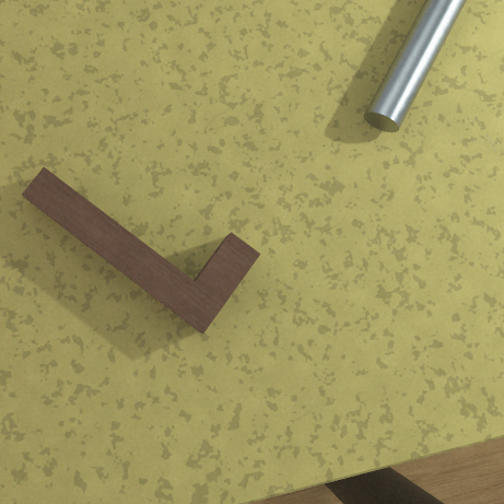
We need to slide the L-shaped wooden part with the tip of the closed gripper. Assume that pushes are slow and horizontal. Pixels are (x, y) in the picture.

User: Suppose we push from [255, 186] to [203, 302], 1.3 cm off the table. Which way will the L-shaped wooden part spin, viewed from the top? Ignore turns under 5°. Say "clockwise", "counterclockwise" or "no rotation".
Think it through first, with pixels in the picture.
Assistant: In the picture, it goes mostly down.
The center of mass is at [144, 254].
The push's line passes right of the center of mass.
Pushing down, right of the center of mass, turns it clockwise.
Answer: clockwise
